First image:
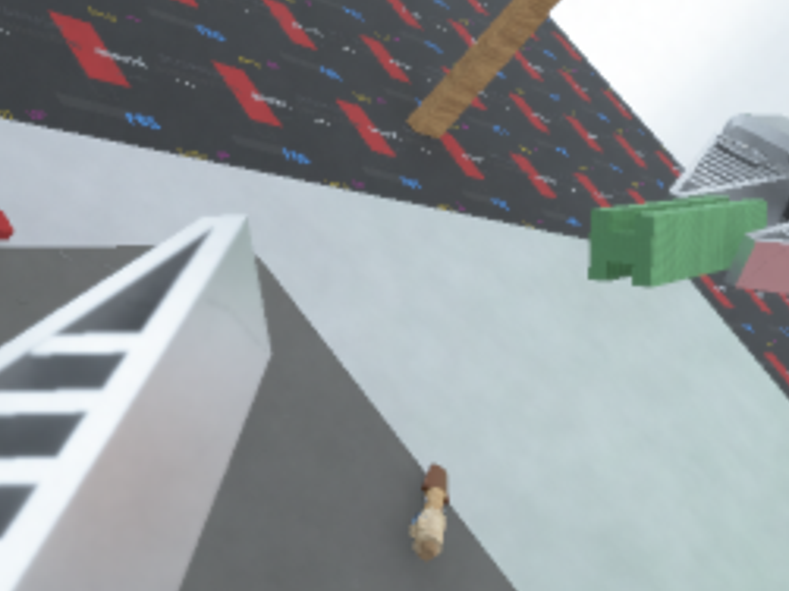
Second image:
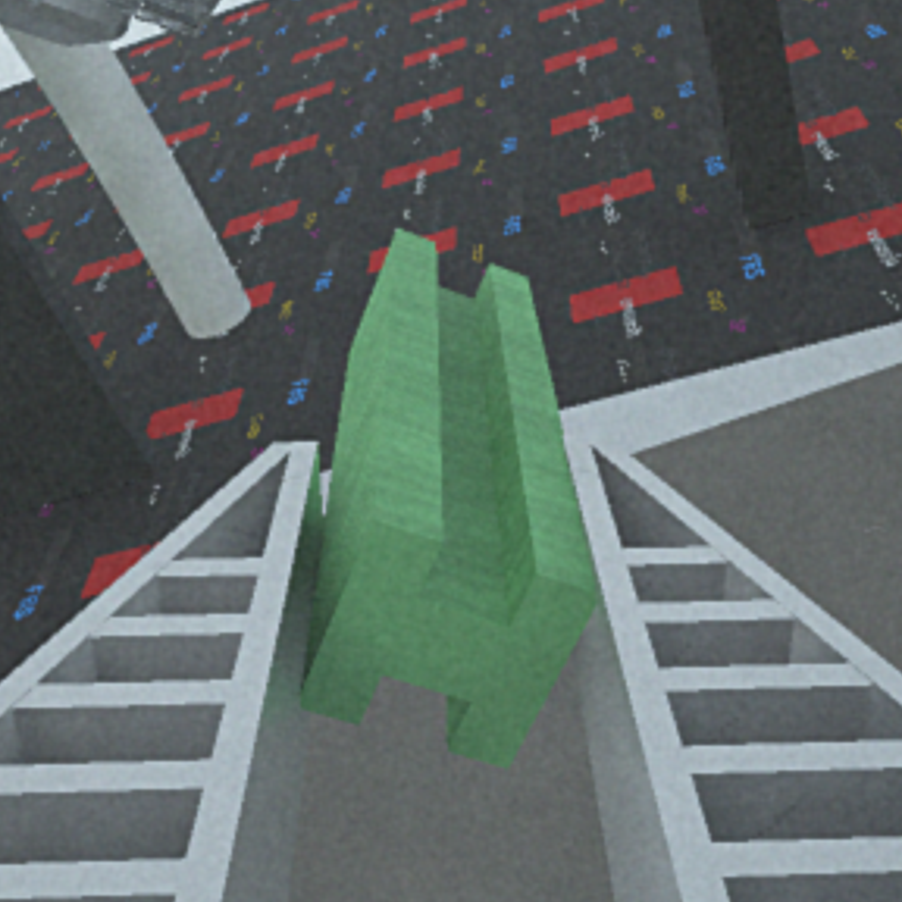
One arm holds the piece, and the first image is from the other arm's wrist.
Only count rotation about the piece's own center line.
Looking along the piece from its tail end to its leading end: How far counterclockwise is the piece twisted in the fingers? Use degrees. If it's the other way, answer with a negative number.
-23
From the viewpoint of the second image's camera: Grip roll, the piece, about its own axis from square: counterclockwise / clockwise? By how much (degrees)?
Clockwise, 23°
